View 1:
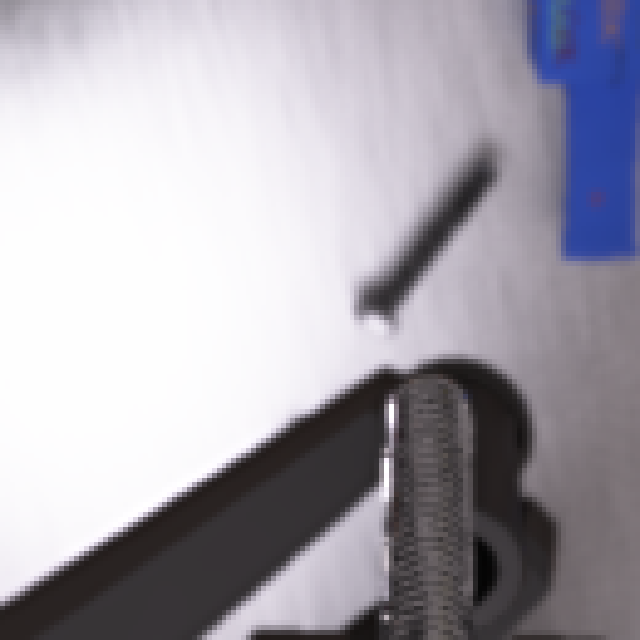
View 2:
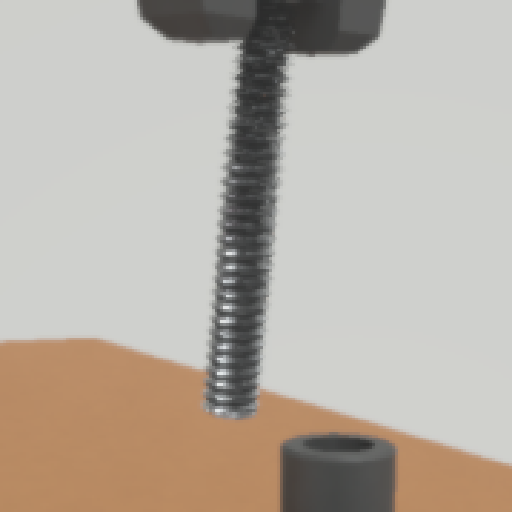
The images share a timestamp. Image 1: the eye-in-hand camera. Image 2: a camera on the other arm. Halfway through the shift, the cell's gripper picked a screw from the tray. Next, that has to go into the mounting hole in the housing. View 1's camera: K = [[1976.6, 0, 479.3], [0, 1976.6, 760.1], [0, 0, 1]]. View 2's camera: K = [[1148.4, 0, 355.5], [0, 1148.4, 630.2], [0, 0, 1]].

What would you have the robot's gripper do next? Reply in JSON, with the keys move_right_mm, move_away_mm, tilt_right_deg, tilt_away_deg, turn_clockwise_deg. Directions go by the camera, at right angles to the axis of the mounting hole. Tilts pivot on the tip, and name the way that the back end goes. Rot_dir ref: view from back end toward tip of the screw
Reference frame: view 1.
{"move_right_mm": 2.1, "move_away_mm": 13.8, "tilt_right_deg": 0, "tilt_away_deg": -9, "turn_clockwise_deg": 0}
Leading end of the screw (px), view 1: (429, 408)
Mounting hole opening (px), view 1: (454, 570)
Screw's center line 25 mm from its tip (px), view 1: (427, 601)
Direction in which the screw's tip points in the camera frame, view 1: [-0.01, -0.63, 0.77]
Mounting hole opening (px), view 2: (338, 444)
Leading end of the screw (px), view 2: (229, 411)
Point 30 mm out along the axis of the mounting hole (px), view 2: (344, 104)
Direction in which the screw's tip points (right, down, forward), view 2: [-0.14, 0.88, 0.46]
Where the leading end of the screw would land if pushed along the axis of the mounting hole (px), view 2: (229, 424)
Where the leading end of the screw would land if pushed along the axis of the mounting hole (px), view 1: (429, 402)
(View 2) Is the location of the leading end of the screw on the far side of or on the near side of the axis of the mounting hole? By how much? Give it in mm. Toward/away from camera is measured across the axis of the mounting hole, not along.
Far side, 9 mm
